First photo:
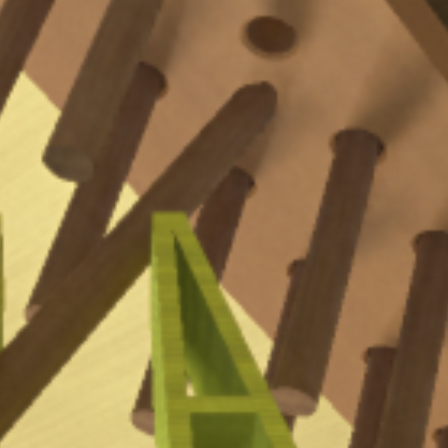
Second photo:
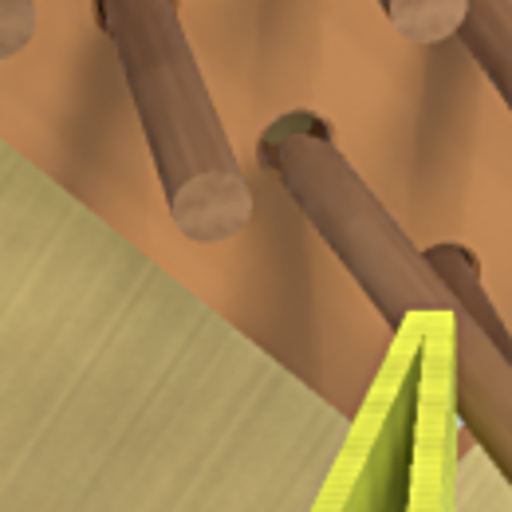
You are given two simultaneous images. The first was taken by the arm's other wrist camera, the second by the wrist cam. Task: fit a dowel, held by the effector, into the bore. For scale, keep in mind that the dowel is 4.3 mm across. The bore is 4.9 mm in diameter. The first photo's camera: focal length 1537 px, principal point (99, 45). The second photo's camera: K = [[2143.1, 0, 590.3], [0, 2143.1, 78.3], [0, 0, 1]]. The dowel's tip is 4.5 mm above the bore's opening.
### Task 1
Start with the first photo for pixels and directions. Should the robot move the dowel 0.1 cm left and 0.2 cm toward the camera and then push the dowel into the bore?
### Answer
No. Swing the dowel's rear end 14.9° right and 10.4° away from the camera, pivoting on its leading end. Then make that move, and slide it straight in.
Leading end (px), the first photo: (266, 91)
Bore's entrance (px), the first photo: (269, 38)
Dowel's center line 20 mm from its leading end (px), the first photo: (167, 205)
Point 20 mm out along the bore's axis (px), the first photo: (217, 196)
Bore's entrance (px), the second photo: (297, 146)
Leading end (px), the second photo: (294, 145)
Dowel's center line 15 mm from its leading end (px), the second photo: (396, 278)
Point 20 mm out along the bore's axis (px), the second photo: (362, 284)
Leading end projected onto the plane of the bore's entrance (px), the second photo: (281, 117)
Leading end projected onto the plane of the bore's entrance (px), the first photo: (277, 58)
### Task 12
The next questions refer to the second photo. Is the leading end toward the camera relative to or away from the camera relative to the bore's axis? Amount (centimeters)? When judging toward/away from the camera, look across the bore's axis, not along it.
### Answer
Toward, 0.3 cm
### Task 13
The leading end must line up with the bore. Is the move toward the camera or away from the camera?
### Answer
Away
